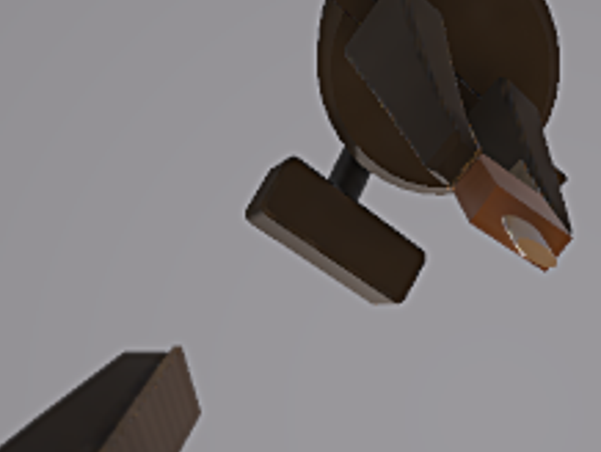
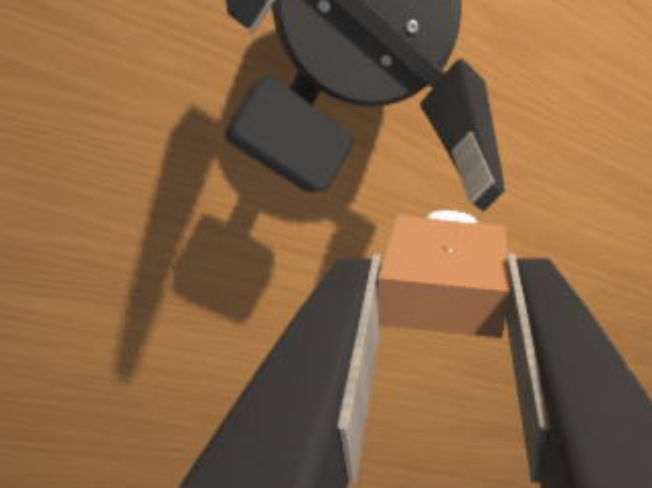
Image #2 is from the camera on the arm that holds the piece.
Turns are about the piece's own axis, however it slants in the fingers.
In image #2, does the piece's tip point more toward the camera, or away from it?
Away
